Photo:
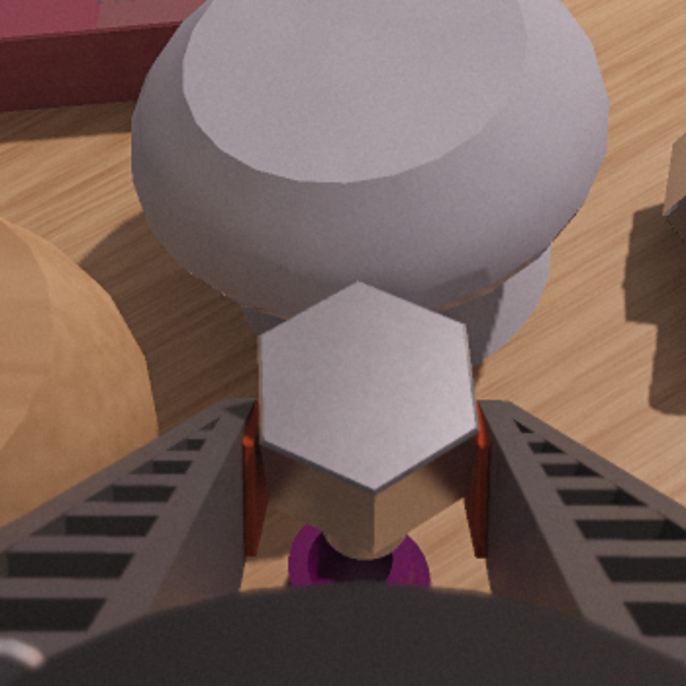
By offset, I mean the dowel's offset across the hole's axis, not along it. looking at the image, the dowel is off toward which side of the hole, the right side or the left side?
the right side
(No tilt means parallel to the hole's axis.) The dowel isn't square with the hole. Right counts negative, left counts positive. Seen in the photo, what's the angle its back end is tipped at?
-7.0°
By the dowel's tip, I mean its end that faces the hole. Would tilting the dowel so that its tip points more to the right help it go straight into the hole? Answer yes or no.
yes
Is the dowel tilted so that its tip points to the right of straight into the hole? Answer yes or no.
no
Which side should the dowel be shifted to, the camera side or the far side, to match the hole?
The far side, 2.7 mm.
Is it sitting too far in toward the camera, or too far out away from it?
Too far in toward the camera
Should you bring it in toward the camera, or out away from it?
Out away from it
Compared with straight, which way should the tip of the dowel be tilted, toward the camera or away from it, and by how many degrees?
Toward the camera, 3.1°
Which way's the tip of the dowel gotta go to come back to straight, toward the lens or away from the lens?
Toward
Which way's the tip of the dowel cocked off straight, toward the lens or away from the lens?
Away
